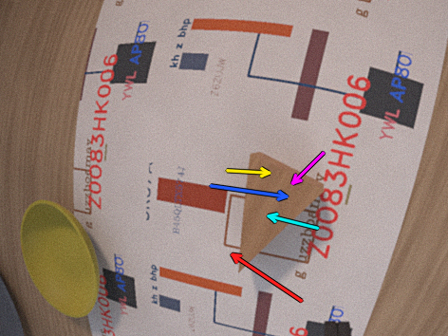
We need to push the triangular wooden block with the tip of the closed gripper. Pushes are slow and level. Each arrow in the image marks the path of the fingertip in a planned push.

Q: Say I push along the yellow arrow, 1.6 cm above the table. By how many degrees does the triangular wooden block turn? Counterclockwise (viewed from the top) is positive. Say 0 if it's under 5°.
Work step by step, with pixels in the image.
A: The push goes from (227, 170) to (269, 172).
In the image, it goes mostly right.
The center of mass is at (272, 203).
The push's line passes above the center of mass.
Pushing right, above the center of mass, turns it clockwise.
Answer: -24
